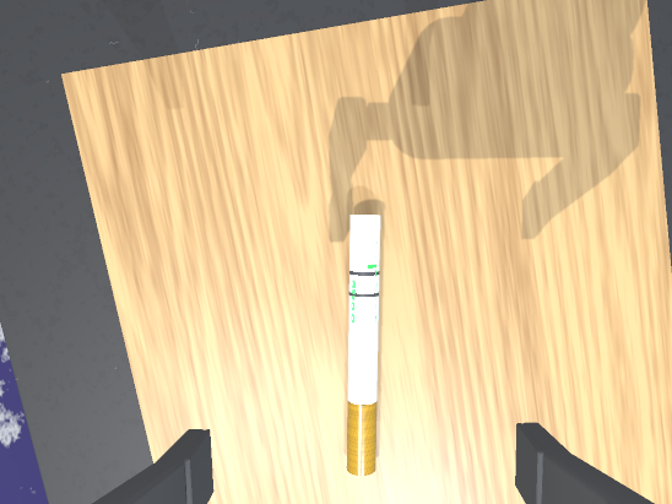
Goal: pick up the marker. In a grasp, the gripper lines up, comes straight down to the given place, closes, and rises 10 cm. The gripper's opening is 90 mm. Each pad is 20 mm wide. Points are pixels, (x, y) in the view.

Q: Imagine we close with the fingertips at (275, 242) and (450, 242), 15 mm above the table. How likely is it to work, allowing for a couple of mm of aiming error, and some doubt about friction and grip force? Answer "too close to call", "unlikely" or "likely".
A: unlikely
